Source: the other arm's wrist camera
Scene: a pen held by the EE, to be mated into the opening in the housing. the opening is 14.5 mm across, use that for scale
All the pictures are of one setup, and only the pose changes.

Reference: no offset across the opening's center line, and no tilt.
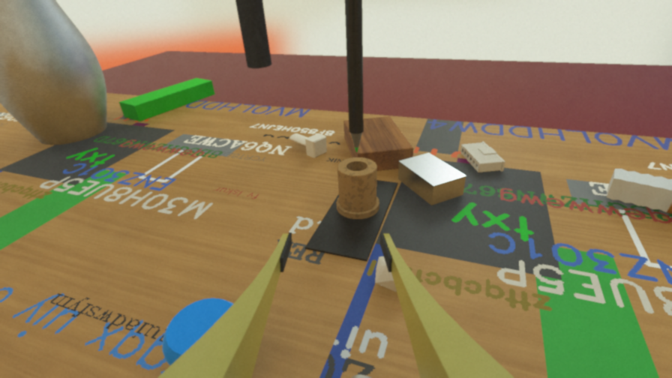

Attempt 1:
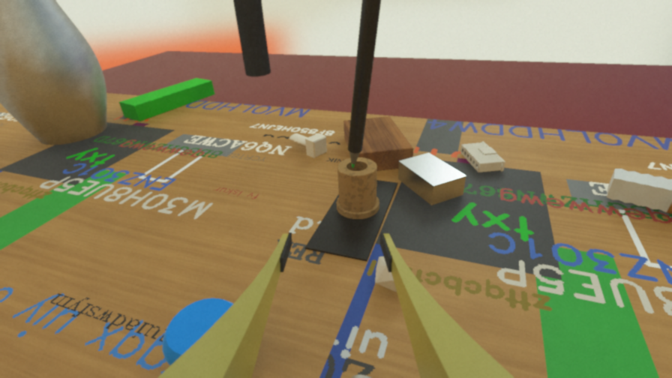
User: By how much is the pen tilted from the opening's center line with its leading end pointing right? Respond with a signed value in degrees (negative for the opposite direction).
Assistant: -6.5

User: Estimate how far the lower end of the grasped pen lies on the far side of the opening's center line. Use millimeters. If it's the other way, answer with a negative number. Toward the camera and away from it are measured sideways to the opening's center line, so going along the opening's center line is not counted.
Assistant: -3.0

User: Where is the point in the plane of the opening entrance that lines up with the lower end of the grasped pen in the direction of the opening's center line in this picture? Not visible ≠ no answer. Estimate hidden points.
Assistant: [352, 168]

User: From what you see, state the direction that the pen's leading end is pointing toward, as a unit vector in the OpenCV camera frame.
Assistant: [-0.06, 0.76, 0.64]

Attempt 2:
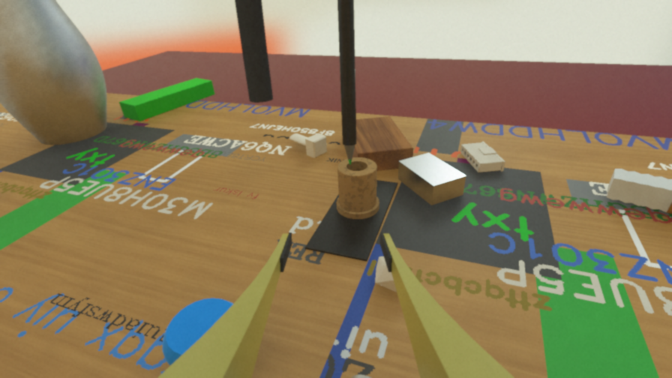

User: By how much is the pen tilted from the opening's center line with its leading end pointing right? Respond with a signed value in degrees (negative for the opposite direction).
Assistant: -0.2

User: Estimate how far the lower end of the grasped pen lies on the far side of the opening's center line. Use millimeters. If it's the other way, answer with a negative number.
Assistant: 1.0

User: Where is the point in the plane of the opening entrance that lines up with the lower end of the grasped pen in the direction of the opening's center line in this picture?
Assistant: [350, 165]

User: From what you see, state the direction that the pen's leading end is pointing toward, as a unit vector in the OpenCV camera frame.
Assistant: [0.04, 0.91, 0.42]

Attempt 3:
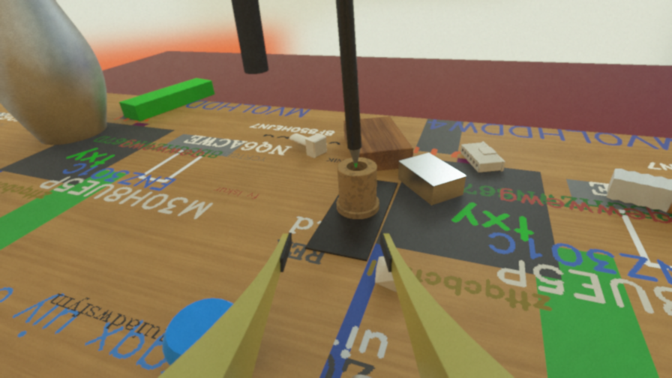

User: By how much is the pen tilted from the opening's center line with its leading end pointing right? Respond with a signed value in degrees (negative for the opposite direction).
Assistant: 2.3

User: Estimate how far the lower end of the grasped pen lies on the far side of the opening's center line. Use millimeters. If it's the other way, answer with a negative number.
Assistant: -5.0

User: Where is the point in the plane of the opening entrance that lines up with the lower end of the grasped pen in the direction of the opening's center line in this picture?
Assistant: [356, 169]

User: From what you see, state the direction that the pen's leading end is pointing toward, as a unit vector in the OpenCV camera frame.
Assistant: [0.09, 0.85, 0.51]

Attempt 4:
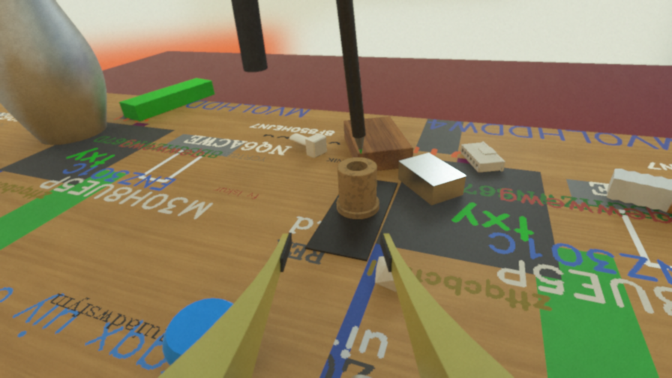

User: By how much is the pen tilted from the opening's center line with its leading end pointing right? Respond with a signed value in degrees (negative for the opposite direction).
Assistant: 4.6

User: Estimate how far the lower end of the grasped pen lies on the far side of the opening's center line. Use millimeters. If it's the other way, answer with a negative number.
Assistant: 13.9

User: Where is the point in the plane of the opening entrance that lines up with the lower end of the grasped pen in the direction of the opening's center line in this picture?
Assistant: [361, 156]

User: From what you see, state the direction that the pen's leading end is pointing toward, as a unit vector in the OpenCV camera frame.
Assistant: [0.13, 0.79, 0.60]
